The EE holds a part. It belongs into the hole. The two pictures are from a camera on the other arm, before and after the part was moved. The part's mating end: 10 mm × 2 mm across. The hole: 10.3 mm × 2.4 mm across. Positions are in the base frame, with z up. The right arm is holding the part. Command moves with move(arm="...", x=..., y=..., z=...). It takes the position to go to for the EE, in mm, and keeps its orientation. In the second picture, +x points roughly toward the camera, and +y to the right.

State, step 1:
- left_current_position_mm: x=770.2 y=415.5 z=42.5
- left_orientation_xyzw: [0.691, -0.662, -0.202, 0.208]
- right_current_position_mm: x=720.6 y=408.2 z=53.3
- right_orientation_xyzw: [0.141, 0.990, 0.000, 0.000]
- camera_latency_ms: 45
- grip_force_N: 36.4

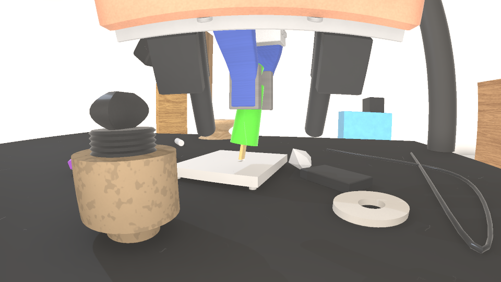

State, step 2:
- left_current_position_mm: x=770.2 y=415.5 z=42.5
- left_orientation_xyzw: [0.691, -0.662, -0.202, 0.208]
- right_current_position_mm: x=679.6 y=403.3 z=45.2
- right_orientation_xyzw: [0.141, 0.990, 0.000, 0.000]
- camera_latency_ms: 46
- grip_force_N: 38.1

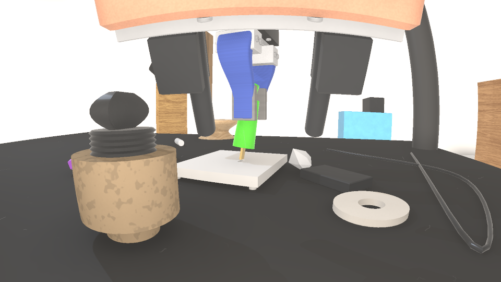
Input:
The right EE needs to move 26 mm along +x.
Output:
move(arm="right", x=705.6, y=403.3, z=45.2)

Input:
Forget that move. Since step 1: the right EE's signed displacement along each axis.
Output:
x=-41.0 y=-4.9 z=-8.1
